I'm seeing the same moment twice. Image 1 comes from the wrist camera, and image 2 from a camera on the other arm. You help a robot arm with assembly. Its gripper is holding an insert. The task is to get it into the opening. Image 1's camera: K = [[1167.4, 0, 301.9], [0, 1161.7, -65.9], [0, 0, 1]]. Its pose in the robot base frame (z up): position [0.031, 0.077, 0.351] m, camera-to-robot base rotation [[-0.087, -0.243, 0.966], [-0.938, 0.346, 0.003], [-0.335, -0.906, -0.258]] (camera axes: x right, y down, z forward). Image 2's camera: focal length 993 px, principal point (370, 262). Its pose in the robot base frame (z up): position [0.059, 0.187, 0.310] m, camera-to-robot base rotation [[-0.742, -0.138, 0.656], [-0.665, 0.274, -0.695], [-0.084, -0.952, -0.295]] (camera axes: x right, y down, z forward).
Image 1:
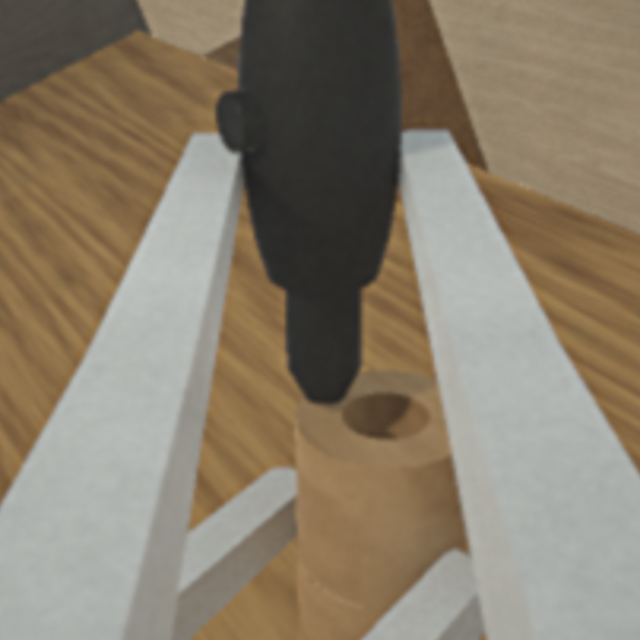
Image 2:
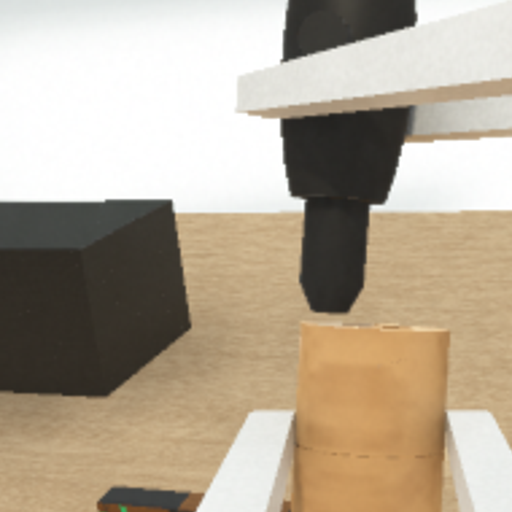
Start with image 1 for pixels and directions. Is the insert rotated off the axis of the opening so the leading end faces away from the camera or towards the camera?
away
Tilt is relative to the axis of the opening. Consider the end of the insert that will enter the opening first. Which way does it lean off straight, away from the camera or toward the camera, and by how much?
Away from the camera, 2°
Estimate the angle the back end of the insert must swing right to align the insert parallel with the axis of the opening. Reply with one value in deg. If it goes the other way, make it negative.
0
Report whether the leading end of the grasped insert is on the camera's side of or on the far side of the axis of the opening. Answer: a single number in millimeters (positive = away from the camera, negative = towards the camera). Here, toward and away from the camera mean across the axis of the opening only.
1.8
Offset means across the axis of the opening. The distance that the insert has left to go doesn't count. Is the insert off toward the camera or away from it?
away
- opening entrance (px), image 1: (386, 415)
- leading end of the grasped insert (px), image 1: (325, 393)
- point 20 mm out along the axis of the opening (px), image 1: (384, 257)
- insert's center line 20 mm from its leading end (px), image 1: (322, 240)
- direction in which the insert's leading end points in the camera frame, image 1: [0.02, 0.99, 0.16]
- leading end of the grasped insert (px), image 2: (329, 312)
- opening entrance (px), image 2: (375, 326)
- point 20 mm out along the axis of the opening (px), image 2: (382, 191)
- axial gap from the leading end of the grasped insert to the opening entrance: 1.8 mm
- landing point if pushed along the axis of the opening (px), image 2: (328, 324)
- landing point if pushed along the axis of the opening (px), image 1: (325, 407)
